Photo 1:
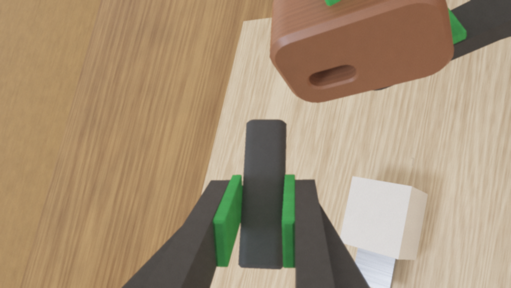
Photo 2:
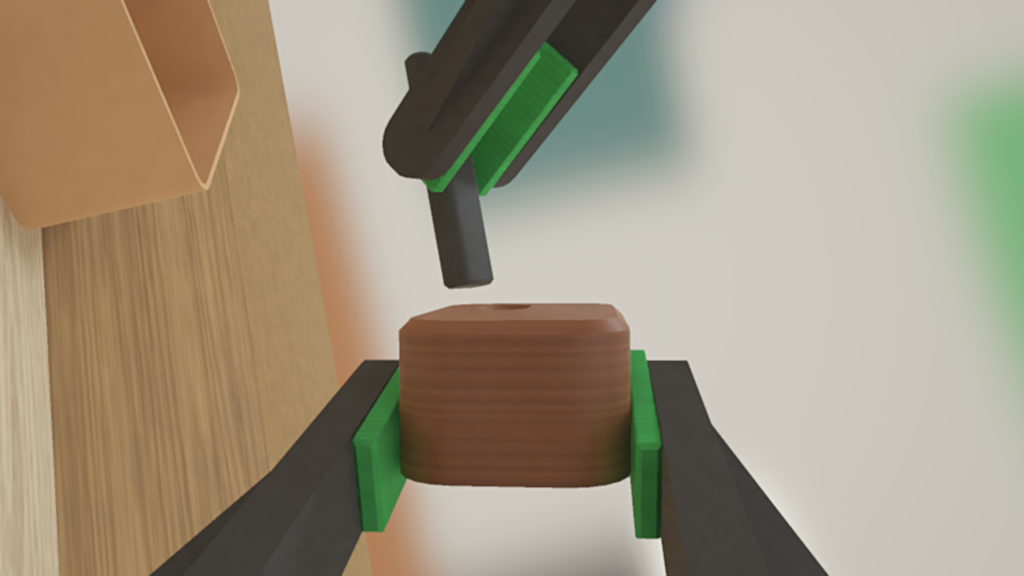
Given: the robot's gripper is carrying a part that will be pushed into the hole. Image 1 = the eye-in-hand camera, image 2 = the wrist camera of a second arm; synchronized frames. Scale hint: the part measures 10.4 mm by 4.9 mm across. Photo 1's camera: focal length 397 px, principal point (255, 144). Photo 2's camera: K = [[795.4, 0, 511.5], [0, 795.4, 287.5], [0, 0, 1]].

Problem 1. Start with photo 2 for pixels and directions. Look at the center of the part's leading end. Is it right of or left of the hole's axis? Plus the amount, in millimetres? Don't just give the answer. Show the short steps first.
Leading end at (470, 286), hole at (505, 306)
Gap along the axis ≈ 2.0 mm
Pushed straight in, it lands at (470, 299)
Its miss has a component of 34.4 px left
Scale that way ≈ 7.16 px/mm
Offset = 34.4 / 7.16 = 4.8 mm
Answer: Left, 4.8 mm
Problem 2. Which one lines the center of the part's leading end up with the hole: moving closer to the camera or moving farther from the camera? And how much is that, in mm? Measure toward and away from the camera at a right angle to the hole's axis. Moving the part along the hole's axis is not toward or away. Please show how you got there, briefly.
Photo 2: leading end at (470, 286), hole at (505, 306)
Photo 1: leading end at (266, 121), hole at (332, 77)
Let g be the gap along the axis, d the offset away from photo 2's camera, and s the offset to the right in photo 2
s ≈ -4.8 mm
In photo 2 it looks 3.2 mm out along the axis: 1.0 g + 0.05 d = 3.2
In photo 1 it looks -17.1 mm across the axis (right is positive): -0.91 d - 0.41 s = -17.1
Solving: g = 2.2 mm, d = 21.0 mm
Answer: Closer, 21.0 mm
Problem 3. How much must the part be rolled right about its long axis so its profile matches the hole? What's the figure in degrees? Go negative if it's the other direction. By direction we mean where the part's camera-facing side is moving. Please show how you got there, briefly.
Across its leading end, its midline runs from (460, 288) to (479, 284)
Matched to the hole, that would run from (459, 288) to (481, 284)
So it's rolled about 22° left
Answer: 22
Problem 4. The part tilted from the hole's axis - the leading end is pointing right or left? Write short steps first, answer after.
Leading end at (470, 286)
10 mm back along its center line: (458, 222)
If it were straight, that would be at (469, 221)
The difference has a component of 10.9 px left
At about 6.55 px/mm, that's 10.9 / 6.55 = 1.7 mm
Its tail end leans asin(1.7 / 10) = 10° that way, so its leading end points right
Answer: Right
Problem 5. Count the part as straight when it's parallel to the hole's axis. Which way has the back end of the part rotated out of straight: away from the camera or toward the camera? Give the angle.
Away from the camera, 6°
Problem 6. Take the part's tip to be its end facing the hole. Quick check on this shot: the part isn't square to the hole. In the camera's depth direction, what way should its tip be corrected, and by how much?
Away from the camera, 6°
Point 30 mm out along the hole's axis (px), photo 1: (338, 204)
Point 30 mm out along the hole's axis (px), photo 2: (502, 68)
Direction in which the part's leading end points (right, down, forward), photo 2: [0.18, 0.98, -0.06]
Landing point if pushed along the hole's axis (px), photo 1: (266, 115)
